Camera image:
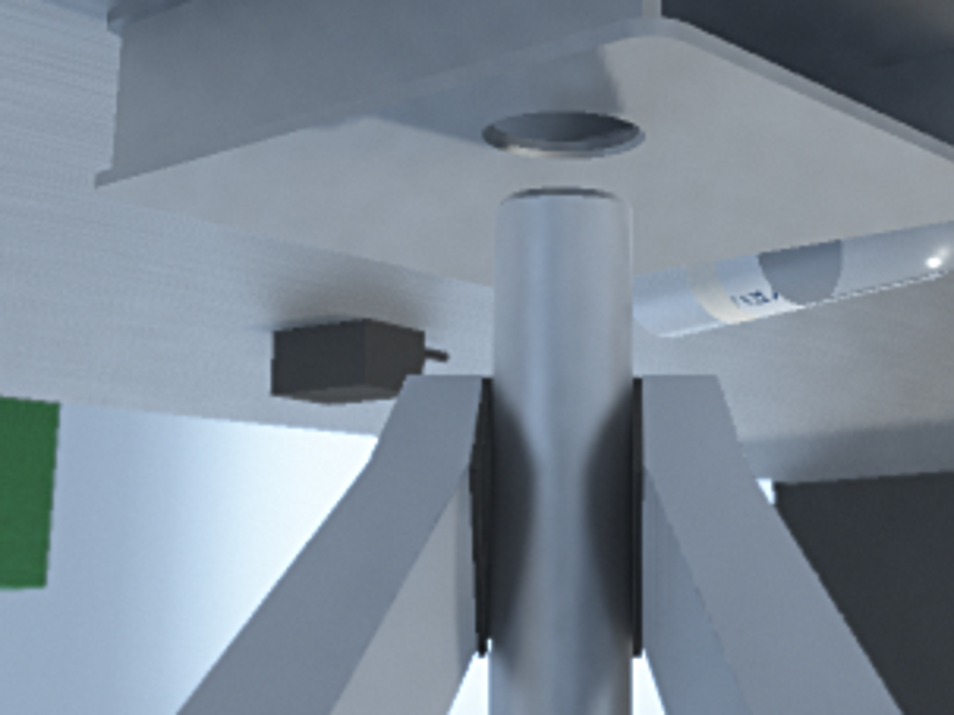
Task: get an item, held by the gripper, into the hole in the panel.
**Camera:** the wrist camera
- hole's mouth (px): (563, 136)
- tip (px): (563, 199)
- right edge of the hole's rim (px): (639, 137)
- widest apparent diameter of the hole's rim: 151 px
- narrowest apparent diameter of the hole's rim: 44 px
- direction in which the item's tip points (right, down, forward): [0.00, -0.98, 0.17]
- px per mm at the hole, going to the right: 8.9
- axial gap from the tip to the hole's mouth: 6.8 mm
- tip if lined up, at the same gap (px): (563, 194)
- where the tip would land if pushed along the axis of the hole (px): (564, 142)
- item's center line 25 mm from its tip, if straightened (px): (561, 421)
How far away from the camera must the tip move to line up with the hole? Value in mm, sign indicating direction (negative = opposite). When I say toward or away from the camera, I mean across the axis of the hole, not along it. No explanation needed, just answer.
-2.2
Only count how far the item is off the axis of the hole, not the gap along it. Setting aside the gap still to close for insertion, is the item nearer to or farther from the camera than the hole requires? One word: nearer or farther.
farther
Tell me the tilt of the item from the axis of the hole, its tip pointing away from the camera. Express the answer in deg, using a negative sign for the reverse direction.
-3
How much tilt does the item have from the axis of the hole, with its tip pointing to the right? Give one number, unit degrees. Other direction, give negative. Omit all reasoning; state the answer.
0
